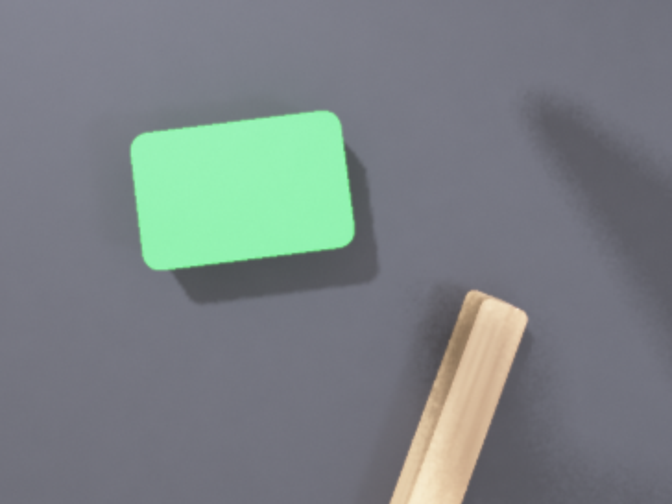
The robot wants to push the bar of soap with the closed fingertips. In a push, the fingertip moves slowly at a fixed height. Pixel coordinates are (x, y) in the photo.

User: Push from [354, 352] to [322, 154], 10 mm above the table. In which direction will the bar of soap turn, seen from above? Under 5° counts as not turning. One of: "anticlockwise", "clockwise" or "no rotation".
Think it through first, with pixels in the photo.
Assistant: In the photo, it goes mostly up.
The center of mass is at [243, 189].
The push's line passes right of the center of mass.
Pushing up, right of the center of mass, turns it counterclockwise.
Answer: anticlockwise
